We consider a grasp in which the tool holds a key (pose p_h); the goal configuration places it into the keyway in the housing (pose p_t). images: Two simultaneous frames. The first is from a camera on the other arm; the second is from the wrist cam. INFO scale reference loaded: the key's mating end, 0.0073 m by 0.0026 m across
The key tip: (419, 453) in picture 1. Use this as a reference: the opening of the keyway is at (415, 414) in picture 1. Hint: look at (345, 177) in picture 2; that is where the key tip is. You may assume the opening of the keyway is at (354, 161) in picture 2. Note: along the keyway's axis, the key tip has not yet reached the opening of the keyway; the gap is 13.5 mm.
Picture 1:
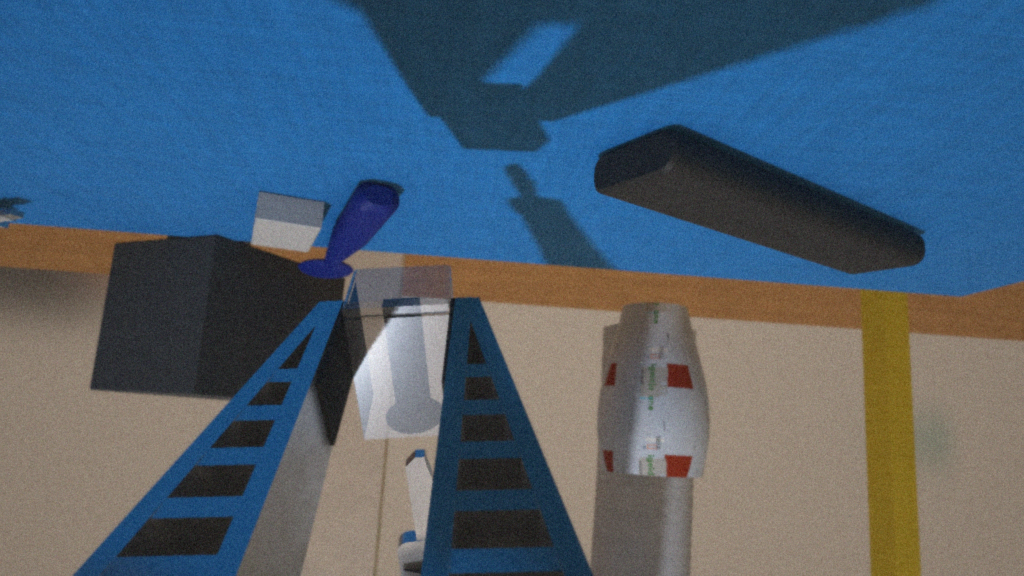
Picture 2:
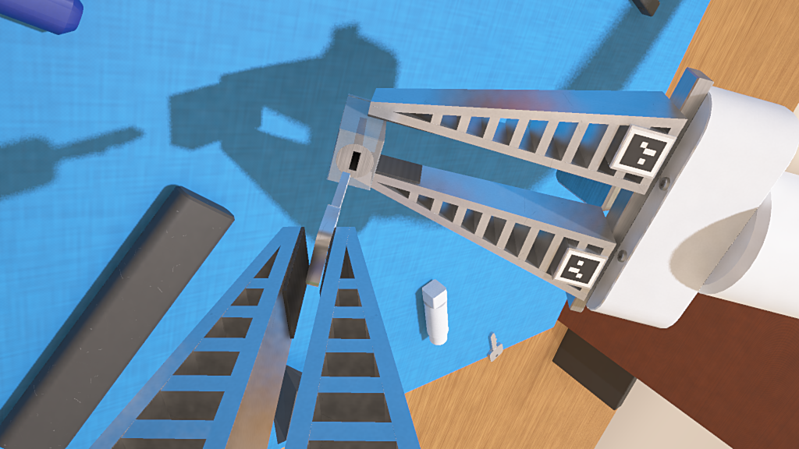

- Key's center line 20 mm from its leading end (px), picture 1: (427, 509)
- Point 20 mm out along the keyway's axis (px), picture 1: (423, 479)
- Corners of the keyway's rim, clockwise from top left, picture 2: (353, 150), (361, 152), (356, 171), (348, 169)
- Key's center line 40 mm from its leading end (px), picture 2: (322, 247)
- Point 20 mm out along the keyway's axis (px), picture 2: (349, 189)
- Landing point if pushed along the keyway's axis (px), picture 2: (349, 158)
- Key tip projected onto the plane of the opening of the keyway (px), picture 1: (414, 409)
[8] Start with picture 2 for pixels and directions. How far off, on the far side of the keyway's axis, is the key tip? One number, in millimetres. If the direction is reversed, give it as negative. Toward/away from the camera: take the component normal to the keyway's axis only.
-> -0.4
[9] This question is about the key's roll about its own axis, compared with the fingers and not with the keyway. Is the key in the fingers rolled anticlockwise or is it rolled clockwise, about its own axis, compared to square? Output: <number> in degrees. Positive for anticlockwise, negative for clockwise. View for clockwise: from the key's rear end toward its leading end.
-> -16.3
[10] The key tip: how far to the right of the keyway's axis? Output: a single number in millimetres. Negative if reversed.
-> -2.0
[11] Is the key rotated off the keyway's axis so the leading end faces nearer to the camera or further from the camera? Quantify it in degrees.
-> Further, 0.2°
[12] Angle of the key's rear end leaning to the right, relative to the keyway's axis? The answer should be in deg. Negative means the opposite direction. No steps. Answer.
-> -3.2
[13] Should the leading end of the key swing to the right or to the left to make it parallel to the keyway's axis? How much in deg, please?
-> Left, 3.2°
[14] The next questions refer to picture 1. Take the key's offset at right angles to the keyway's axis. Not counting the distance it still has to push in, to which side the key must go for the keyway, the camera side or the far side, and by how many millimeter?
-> To the camera side, 2.0 mm.
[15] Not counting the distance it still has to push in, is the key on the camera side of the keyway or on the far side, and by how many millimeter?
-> On the far side, 2.0 mm.
